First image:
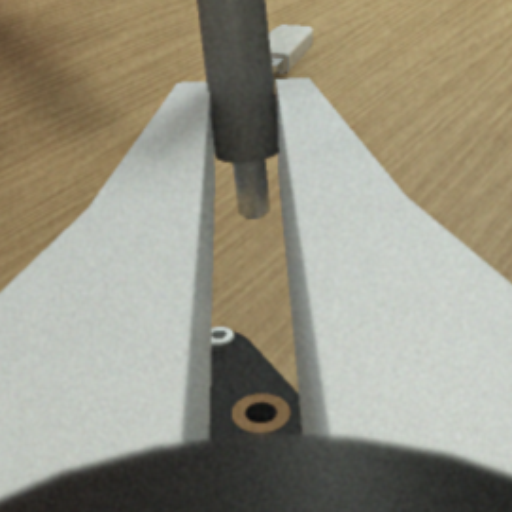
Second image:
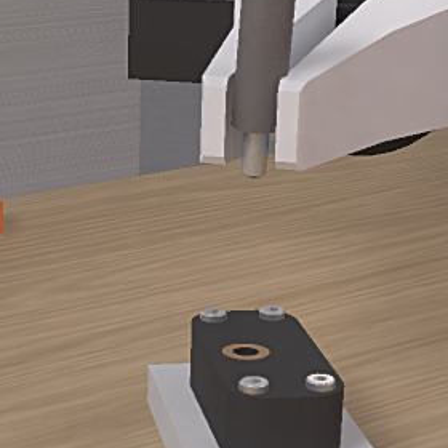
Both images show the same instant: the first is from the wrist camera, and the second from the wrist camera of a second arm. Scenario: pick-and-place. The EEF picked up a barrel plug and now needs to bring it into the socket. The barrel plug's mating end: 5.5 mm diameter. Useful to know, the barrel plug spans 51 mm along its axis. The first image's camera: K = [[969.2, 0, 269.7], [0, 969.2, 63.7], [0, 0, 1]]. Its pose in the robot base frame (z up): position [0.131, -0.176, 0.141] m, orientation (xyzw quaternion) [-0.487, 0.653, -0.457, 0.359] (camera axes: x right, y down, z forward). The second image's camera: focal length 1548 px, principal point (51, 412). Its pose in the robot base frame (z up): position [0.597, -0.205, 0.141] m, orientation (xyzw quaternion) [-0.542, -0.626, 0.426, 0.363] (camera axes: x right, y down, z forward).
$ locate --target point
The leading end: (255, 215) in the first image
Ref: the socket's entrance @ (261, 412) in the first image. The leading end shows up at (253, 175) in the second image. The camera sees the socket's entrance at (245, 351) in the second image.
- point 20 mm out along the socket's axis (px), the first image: (257, 316)
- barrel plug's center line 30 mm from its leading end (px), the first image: (235, 38)
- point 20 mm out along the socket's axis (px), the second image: (249, 264)
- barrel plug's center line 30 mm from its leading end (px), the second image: (265, 34)
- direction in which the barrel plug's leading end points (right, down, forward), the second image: [-0.02, 0.87, 0.49]
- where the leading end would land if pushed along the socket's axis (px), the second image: (245, 351)
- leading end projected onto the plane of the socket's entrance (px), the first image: (261, 412)

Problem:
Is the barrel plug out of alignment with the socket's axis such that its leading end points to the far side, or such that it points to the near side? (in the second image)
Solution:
far side

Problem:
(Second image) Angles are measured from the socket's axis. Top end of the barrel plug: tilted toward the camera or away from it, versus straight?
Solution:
Toward
